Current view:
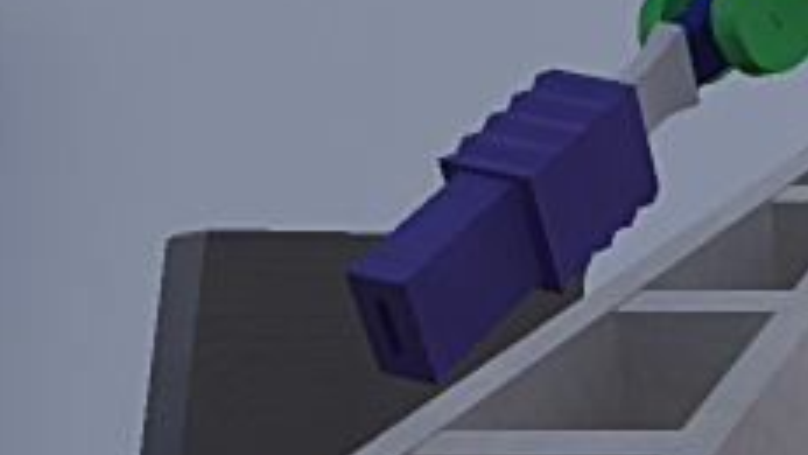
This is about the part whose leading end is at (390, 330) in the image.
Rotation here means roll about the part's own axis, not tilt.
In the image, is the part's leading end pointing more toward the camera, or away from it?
Toward
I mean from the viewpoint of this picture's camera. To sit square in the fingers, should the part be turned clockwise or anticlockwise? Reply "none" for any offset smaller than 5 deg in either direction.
Anticlockwise
